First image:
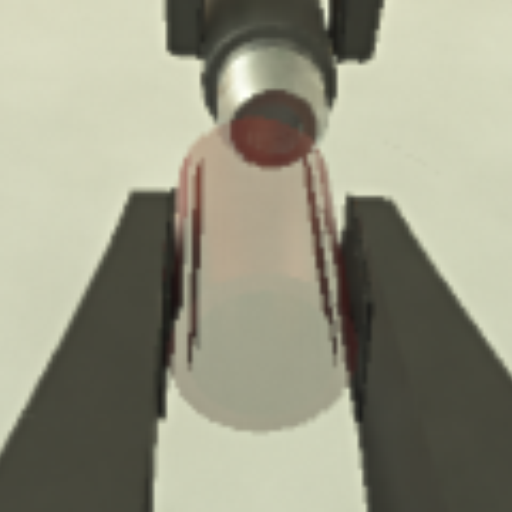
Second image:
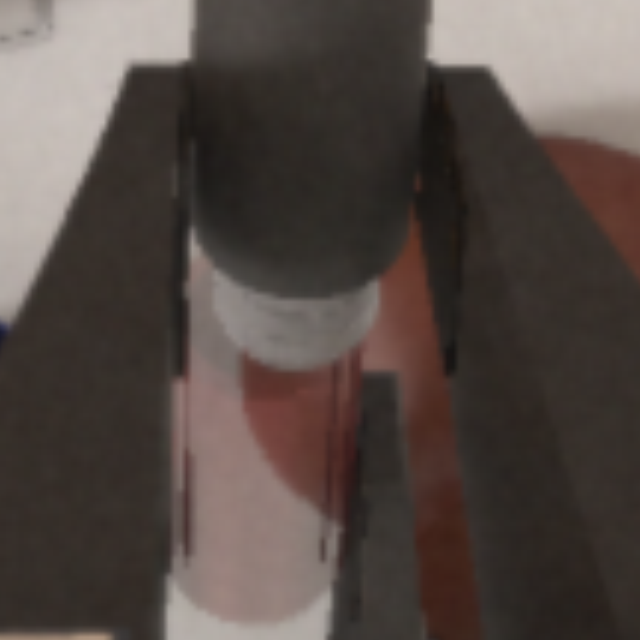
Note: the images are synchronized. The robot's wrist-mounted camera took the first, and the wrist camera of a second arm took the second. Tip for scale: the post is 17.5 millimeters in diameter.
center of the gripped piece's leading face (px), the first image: (253, 184)
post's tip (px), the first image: (274, 129)
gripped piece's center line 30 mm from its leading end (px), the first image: (260, 309)
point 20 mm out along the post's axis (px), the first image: (280, 199)
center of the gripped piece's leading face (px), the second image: (263, 313)
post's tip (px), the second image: (294, 318)
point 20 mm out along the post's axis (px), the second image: (288, 443)
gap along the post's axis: 6.2 mm
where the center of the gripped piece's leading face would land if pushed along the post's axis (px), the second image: (265, 274)
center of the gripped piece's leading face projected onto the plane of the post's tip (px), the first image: (252, 163)
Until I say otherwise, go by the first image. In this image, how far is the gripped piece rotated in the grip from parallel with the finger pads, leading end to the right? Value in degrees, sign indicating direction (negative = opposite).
0
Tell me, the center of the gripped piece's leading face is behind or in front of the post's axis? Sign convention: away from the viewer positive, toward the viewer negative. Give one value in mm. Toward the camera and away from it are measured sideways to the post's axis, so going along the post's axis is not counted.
5.6
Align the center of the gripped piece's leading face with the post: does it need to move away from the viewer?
no
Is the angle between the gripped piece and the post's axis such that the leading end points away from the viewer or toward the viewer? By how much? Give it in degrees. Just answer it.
0 degrees
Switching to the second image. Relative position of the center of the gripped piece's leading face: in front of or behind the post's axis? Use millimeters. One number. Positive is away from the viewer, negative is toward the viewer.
5.8
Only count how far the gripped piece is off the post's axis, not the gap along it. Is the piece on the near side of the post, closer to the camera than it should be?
No
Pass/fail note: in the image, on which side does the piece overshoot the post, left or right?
Left
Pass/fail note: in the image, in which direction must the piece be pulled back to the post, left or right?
Right
